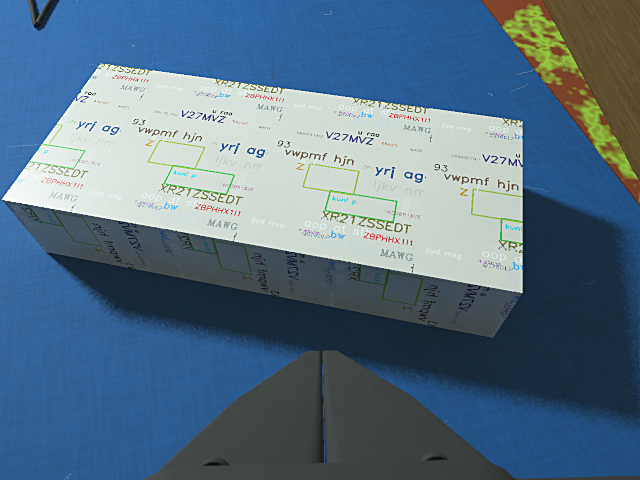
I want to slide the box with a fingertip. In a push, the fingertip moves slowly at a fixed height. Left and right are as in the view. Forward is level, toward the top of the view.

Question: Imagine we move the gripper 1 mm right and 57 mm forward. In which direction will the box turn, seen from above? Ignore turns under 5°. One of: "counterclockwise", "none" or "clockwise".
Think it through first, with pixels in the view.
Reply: The push goes from (322, 357) to (325, 204).
In the view, it goes mostly up.
The center of mass is at (278, 187). Projected to the push's height, it's at (276, 166).
The push's line passes right of the center of mass.
Pushing up, right of the center of mass, turns it counterclockwise.
Answer: counterclockwise
